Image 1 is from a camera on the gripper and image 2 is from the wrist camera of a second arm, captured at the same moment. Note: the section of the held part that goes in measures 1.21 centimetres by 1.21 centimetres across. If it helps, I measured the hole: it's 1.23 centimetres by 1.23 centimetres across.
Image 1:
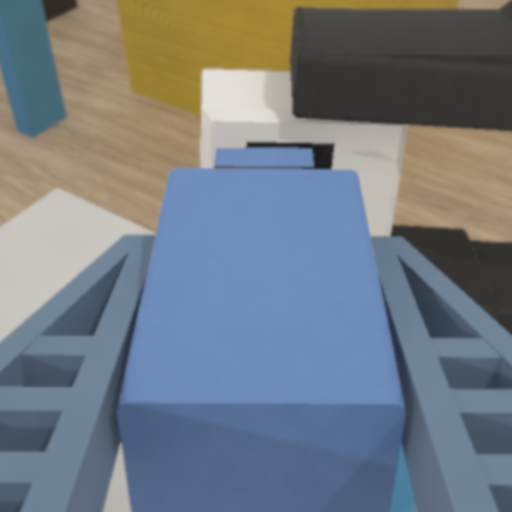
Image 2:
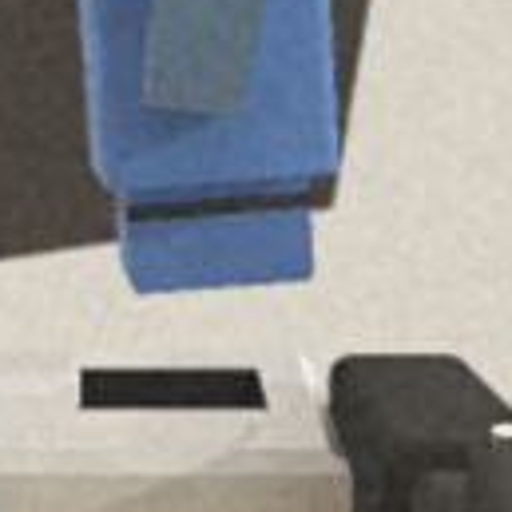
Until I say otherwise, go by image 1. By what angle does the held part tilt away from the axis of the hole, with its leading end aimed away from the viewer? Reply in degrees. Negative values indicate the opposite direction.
-3

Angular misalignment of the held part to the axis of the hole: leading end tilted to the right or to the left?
Right

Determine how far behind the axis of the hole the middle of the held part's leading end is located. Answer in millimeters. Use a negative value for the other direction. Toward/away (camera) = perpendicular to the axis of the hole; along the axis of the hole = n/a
-3.8

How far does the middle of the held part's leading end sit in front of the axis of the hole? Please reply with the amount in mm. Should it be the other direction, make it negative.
3.8

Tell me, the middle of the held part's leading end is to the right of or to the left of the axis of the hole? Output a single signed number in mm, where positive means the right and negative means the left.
-3.3

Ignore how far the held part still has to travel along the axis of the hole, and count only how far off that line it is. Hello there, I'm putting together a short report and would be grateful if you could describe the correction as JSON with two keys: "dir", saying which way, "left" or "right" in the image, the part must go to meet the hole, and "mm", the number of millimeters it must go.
{"dir": "right", "mm": 3.3}
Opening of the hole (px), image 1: (287, 181)
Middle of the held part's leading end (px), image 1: (263, 185)
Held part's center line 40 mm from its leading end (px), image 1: (261, 452)
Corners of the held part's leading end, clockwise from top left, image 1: (218, 147), (309, 148), (305, 221), (220, 220)
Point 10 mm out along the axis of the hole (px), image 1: (295, 219)
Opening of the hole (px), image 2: (171, 388)
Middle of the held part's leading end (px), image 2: (214, 278)
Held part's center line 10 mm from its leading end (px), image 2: (205, 130)
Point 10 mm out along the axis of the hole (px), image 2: (171, 240)
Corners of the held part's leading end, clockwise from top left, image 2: (125, 275), (288, 262), (310, 281), (136, 295)
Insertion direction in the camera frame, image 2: [0.01, 0.97, 0.24]
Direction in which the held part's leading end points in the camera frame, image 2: [0.08, 0.98, 0.17]
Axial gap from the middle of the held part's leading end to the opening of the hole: 6.7 mm
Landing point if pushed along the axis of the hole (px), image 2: (214, 373)
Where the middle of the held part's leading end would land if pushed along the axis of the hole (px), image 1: (260, 161)
